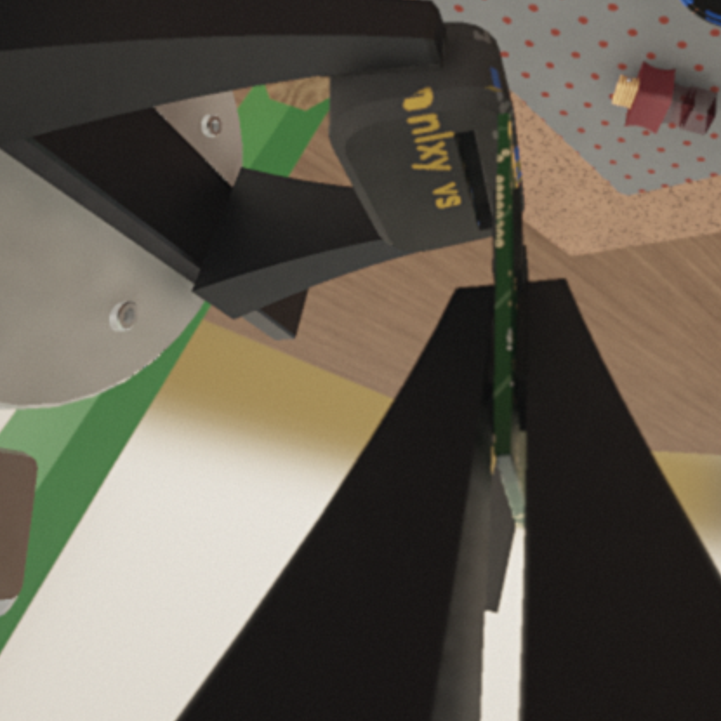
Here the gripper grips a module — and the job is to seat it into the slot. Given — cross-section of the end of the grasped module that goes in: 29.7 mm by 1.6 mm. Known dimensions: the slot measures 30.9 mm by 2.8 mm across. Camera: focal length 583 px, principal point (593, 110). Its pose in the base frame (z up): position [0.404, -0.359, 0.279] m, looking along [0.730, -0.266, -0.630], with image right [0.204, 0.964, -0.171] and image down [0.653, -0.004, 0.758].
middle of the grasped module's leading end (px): (511, 178)
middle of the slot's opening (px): (477, 187)
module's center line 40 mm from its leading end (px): (514, 455)
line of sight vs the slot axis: 57°
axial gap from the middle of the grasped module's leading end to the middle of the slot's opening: 3 mm
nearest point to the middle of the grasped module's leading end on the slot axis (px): (480, 203)
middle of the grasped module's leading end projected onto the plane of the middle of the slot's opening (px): (508, 162)
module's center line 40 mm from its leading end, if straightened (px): (570, 454)

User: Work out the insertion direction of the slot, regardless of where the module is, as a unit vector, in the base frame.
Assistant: [-0.11, -0.41, -0.91]

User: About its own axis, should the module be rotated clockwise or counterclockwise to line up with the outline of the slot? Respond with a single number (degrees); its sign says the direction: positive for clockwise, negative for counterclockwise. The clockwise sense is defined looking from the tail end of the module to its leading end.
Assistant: 0

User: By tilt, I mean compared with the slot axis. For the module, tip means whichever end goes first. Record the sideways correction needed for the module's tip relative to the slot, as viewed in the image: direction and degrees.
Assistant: Left, 9°

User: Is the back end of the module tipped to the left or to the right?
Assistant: left

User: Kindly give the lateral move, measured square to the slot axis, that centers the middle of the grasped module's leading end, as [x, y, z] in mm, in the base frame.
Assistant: [4.2, -6.4, 2.4]

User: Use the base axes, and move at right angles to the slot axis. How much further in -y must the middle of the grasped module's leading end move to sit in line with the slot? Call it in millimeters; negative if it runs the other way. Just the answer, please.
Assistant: 6

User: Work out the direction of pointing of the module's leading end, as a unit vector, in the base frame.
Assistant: [0.05, -0.29, -0.96]

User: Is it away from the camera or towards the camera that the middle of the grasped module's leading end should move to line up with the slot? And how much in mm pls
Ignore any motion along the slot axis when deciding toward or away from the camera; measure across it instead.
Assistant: away, 6 mm

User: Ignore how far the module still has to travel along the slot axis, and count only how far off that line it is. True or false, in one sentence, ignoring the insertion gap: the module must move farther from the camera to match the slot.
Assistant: True, it must move farther from the camera.

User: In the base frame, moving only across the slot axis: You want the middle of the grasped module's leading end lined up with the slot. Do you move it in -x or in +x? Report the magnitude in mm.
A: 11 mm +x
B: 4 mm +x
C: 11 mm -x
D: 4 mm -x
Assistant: B

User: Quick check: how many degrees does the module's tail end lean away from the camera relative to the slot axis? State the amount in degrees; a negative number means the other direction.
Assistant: -7

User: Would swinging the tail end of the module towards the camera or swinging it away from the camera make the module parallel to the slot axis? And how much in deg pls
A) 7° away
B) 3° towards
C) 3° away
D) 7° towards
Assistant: A
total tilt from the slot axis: 11°
